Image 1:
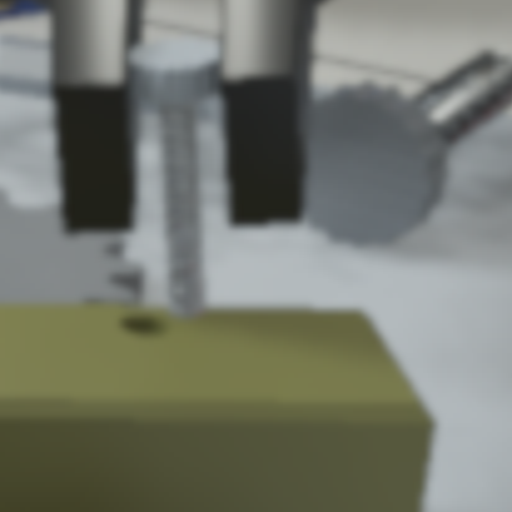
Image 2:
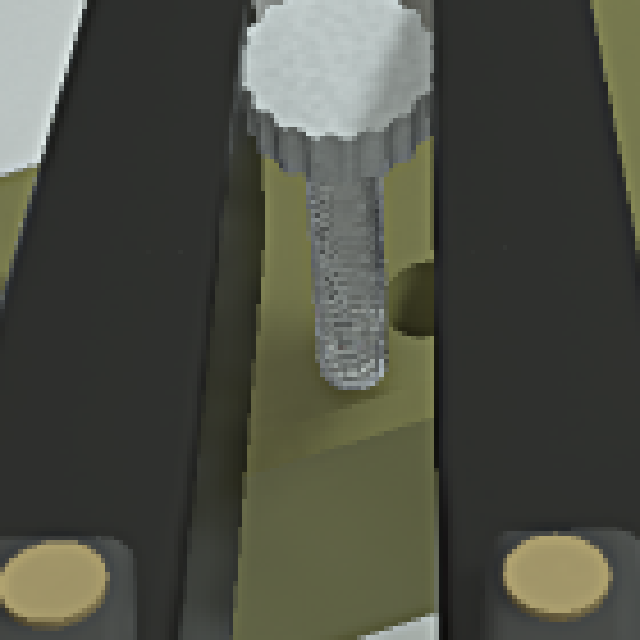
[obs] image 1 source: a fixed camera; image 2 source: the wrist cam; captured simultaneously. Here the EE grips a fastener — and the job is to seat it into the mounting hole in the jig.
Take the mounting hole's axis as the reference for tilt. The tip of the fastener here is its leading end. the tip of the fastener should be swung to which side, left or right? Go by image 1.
left

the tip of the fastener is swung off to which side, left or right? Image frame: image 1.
right

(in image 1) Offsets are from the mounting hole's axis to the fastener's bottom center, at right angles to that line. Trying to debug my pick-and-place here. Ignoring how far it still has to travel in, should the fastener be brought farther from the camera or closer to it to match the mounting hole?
Closer

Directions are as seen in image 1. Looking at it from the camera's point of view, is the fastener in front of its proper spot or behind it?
behind
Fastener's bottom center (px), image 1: (187, 311)
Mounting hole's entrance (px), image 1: (145, 325)
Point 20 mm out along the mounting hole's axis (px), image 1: (163, 180)
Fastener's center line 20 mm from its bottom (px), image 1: (180, 164)
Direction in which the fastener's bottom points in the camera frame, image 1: [0.12, 0.92, 0.38]
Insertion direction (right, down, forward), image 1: [-0.03, 0.90, 0.43]
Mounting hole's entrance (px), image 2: (425, 299)
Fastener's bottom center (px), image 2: (353, 362)
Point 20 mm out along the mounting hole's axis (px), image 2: (376, 132)
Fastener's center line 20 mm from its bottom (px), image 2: (345, 200)
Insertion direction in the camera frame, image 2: [0.14, 0.67, 0.73]
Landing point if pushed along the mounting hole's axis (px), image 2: (354, 366)
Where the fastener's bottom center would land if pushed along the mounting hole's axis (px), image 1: (187, 314)
